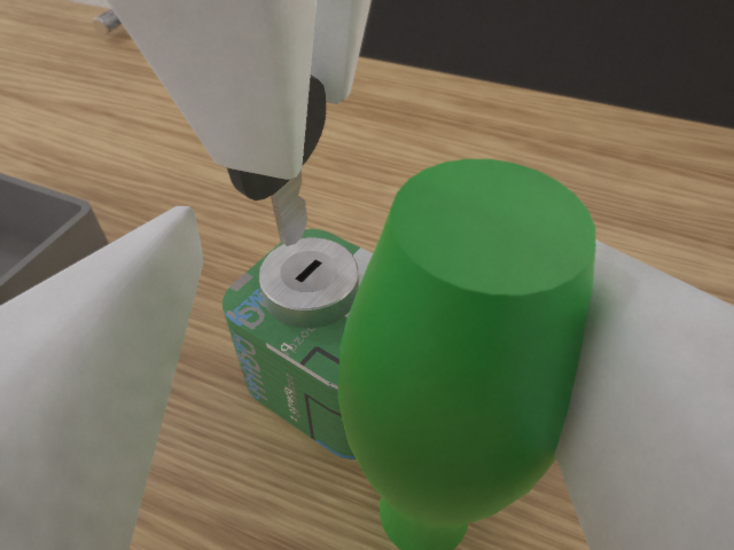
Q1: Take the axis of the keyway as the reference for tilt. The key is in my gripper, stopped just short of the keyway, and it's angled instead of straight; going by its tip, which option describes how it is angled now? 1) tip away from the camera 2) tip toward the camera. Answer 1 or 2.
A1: 1
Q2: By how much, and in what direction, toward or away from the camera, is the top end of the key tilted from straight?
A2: 19.3° toward the camera
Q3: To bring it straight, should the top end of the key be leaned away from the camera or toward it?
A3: Lean it 19.3 degrees away from the camera.
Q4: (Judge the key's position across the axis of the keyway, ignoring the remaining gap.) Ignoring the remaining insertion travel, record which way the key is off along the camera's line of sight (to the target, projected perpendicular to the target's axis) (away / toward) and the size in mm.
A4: Away, 5 mm
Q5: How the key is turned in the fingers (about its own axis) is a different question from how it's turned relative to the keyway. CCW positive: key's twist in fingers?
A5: -18.5°
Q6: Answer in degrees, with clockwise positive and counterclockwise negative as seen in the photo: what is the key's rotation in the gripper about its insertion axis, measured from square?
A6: +18.5°
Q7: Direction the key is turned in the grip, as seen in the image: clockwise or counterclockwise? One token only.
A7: clockwise
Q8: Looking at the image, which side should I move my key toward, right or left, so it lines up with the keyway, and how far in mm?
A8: Right, 2 mm
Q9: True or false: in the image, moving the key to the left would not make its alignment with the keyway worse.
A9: False
